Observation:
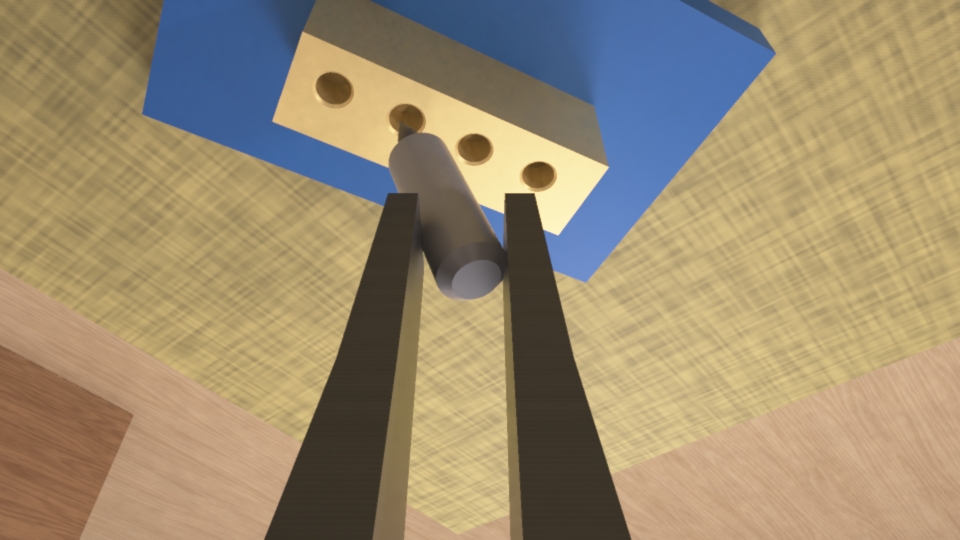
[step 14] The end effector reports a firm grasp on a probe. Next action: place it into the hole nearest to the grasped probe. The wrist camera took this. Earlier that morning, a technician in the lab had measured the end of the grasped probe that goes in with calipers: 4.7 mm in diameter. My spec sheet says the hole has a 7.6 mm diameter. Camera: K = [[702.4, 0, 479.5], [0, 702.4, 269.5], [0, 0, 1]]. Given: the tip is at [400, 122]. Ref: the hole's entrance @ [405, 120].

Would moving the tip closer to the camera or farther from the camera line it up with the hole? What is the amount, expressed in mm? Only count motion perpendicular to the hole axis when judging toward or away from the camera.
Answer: farther, 3.3 mm
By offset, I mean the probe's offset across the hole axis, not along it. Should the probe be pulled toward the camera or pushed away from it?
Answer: pushed
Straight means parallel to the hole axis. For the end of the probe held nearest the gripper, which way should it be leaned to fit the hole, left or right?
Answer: left
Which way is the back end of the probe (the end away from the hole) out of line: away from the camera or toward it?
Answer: Toward it
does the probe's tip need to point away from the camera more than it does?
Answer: no
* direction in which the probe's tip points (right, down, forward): [-0.31, -0.63, 0.71]
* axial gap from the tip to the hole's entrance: 6.6 mm
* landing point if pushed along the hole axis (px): [403, 106]
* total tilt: 18°
